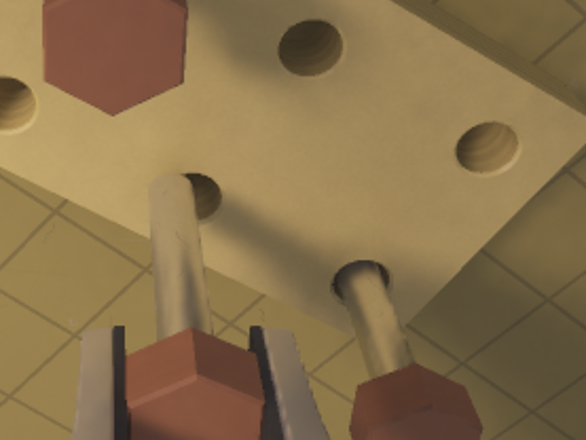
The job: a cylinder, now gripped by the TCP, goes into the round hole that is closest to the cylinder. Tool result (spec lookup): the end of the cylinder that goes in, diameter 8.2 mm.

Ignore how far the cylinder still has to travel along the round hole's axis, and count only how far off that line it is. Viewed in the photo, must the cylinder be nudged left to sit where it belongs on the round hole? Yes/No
No
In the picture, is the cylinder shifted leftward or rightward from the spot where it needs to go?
It's shifted leftward.
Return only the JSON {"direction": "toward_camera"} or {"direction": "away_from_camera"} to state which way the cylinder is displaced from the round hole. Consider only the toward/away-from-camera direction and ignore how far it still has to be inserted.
{"direction": "toward_camera"}
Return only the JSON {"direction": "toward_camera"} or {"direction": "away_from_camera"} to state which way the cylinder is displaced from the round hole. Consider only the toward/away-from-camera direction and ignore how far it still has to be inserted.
{"direction": "toward_camera"}
